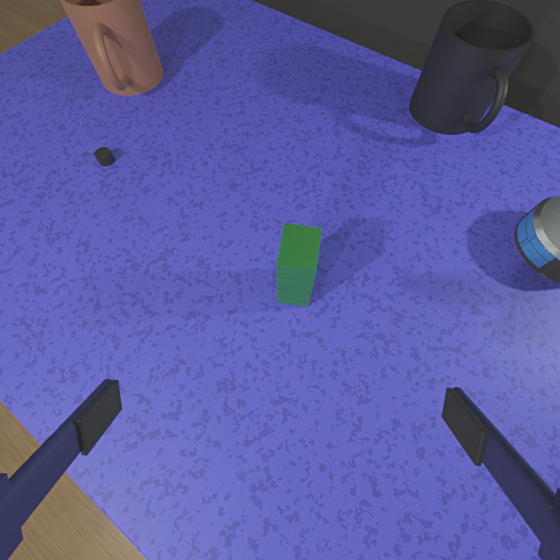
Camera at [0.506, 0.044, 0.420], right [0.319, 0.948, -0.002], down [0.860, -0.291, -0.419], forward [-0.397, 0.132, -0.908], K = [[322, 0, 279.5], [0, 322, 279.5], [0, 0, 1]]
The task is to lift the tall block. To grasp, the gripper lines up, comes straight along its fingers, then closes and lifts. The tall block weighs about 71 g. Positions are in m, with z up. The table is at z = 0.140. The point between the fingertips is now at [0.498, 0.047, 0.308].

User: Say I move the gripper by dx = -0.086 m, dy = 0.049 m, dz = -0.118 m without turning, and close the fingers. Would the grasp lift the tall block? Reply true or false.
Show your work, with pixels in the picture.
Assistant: Open fingertips: [238, 278] and [372, 281]
Their height above the table: 0.049 m
Way in: clear.
The fingers overlap it by 0.013 m from their tips.
Width at the pads: 0.028 m
Once gripped, the pads press on it head-on.
Weight: about 71 g
Center of mass: [297, 269]
The pads can hold that.
Answer: true

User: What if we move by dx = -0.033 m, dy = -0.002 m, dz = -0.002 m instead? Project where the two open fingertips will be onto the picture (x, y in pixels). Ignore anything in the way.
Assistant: [108, 307] and [389, 313]

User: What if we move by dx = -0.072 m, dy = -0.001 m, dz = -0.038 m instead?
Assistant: [135, 264] and [336, 268]

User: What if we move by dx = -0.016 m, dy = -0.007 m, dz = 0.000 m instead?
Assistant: [96, 355] and [402, 362]

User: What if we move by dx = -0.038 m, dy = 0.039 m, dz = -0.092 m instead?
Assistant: [238, 329] and [401, 333]

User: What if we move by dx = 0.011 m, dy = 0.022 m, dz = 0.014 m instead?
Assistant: [180, 401] and [551, 410]

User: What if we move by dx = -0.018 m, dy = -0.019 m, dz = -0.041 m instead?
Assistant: [114, 377] and [344, 382]

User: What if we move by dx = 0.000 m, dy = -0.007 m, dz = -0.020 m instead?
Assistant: [127, 405] and [403, 411]
